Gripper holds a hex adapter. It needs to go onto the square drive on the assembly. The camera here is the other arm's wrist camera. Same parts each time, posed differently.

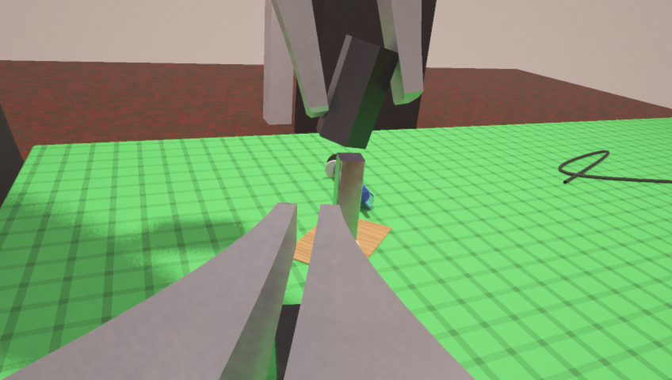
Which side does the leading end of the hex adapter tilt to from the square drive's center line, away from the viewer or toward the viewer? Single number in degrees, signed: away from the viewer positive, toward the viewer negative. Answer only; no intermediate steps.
-5.3
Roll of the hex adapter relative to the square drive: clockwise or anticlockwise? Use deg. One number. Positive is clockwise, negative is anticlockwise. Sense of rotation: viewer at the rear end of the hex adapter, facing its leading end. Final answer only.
0.0
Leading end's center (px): (340,139)

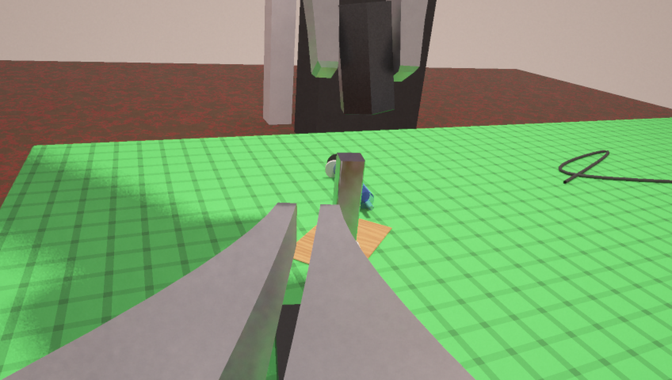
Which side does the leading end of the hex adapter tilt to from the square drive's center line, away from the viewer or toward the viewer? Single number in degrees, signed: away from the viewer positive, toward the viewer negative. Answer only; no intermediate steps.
-1.8
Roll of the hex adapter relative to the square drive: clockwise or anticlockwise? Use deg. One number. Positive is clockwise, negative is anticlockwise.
3.5
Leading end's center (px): (367,109)

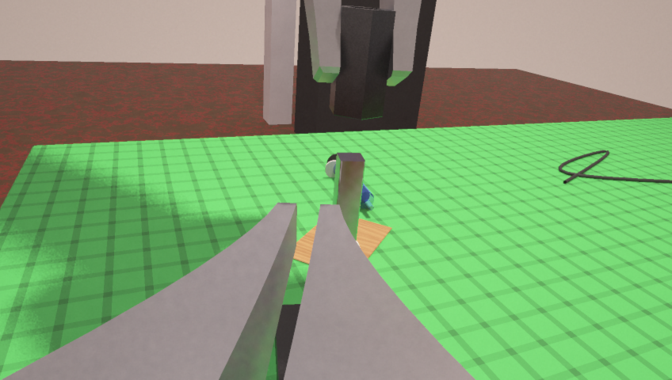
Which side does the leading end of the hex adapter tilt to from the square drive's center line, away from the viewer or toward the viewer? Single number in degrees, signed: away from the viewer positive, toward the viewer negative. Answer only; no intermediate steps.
0.0
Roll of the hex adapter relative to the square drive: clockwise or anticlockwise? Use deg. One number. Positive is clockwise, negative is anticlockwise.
0.0
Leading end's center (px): (355,112)

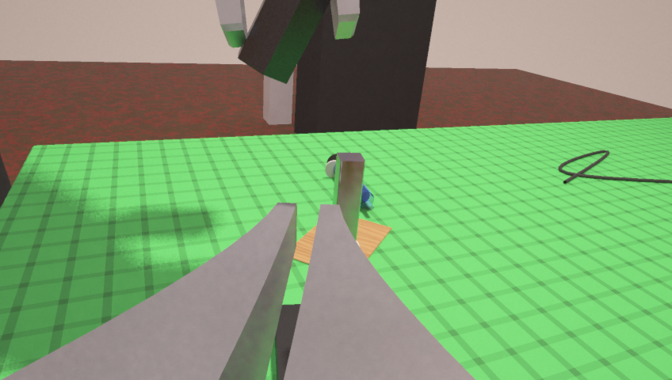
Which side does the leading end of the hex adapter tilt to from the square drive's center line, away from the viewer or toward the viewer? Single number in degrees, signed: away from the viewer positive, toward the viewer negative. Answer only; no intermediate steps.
-2.1
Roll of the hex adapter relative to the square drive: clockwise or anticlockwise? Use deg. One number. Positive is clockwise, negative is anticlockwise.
-1.2
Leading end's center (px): (262,68)

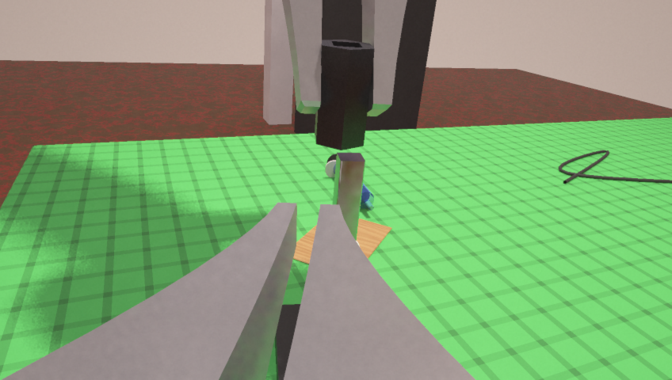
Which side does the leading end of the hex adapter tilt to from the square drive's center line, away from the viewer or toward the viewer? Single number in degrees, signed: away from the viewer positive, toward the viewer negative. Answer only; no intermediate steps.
2.8
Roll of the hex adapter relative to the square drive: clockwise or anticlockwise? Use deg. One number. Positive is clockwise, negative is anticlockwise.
3.9
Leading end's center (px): (338,140)
